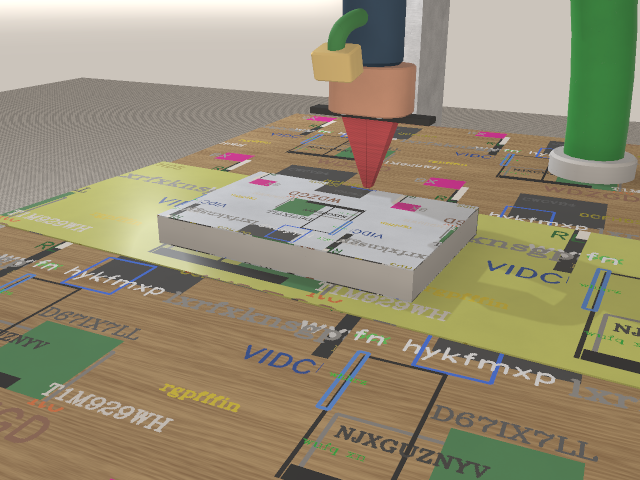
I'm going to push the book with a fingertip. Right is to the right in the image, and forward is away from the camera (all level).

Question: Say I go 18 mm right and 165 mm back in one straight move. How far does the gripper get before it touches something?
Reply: About 19 mm
